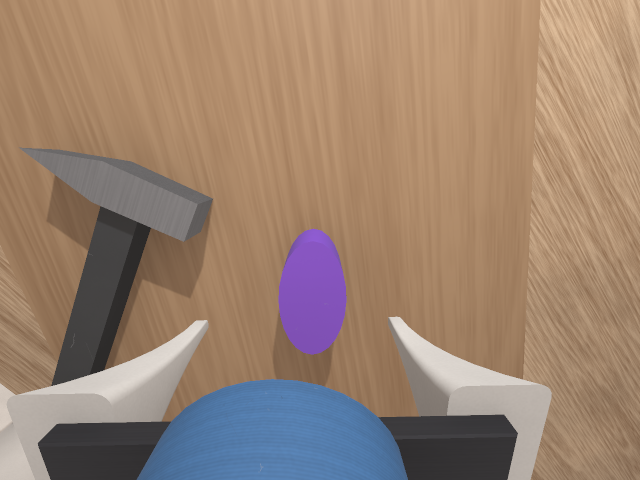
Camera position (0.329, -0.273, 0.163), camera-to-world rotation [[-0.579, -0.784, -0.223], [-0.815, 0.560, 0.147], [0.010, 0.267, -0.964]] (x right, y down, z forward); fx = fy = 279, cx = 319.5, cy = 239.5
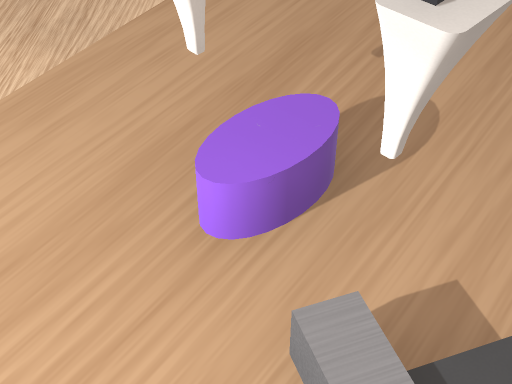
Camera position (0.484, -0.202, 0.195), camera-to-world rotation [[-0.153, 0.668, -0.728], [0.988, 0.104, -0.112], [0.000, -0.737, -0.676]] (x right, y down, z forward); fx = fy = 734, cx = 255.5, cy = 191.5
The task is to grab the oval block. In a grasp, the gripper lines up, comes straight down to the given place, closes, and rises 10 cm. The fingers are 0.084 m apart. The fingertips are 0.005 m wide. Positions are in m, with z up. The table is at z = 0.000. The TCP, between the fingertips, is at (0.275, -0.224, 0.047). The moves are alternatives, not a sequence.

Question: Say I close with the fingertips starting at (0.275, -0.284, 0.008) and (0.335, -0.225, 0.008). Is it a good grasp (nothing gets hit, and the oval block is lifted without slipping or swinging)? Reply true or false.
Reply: false

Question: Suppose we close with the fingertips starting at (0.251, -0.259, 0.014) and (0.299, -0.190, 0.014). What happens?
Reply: It's held firmly, and lifts cleanly.

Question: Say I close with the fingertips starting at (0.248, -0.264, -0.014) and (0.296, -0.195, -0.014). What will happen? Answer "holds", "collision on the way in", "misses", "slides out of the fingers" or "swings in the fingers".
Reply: collision on the way in

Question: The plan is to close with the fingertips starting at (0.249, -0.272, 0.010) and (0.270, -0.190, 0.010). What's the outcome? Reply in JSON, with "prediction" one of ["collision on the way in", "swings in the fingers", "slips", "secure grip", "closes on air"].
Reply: {"prediction": "secure grip"}

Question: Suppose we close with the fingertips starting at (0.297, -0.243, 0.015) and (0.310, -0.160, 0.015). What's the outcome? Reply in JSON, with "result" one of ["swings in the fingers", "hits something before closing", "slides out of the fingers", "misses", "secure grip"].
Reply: {"result": "hits something before closing"}

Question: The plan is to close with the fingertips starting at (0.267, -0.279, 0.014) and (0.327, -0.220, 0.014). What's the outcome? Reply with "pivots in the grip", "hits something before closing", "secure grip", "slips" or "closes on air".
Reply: slips
